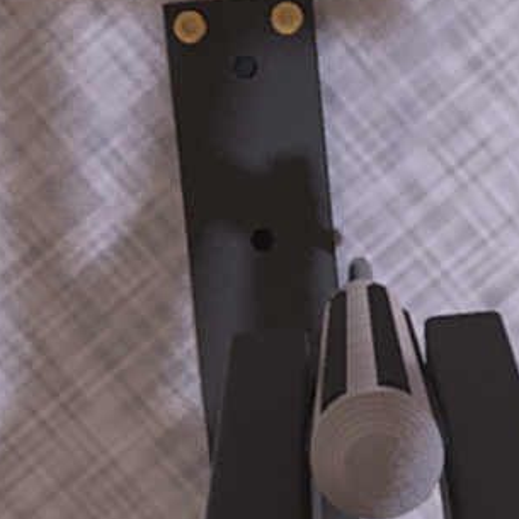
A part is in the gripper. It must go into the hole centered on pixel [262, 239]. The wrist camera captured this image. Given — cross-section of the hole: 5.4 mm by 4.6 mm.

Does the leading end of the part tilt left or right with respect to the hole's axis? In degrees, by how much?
0°

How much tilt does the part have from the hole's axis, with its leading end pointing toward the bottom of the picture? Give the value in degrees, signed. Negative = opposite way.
-1

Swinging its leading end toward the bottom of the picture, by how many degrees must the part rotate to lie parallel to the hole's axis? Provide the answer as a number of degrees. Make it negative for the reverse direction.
1

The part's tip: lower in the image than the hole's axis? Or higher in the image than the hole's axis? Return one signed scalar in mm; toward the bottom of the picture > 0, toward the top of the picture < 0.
3.7

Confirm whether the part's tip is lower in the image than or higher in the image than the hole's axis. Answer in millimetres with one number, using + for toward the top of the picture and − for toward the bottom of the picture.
-3.7
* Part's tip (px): (359, 267)
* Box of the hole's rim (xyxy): [250, 228, 274, 251]
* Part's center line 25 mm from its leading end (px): (361, 286)
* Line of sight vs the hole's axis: 7°
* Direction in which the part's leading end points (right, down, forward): [0.00, -0.11, 0.99]
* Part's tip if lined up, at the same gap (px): (255, 248)
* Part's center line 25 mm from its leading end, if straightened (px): (361, 284)
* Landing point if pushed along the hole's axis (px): (358, 257)
